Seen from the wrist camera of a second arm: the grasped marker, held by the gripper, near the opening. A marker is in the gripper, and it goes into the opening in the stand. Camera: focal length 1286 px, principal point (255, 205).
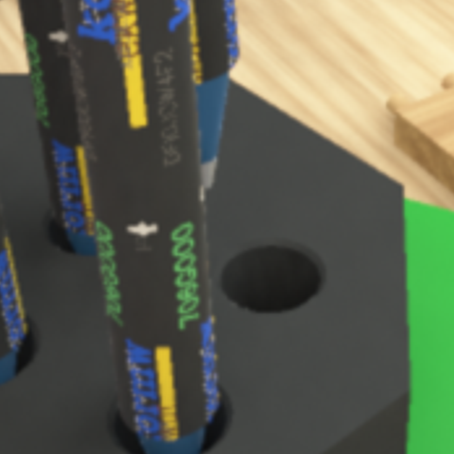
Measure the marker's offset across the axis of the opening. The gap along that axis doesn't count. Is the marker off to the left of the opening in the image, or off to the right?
It's off to the left.
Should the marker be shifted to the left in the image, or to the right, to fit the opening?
It should be shifted to the right.
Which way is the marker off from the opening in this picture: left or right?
left
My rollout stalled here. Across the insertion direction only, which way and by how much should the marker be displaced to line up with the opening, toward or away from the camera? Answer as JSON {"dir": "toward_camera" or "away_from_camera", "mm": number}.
{"dir": "toward_camera", "mm": 5.9}
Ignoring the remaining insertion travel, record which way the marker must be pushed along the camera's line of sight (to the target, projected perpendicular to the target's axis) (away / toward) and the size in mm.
Toward, 5.9 mm
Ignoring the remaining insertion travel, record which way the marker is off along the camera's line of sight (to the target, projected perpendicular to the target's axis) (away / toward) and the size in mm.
Away, 5.9 mm
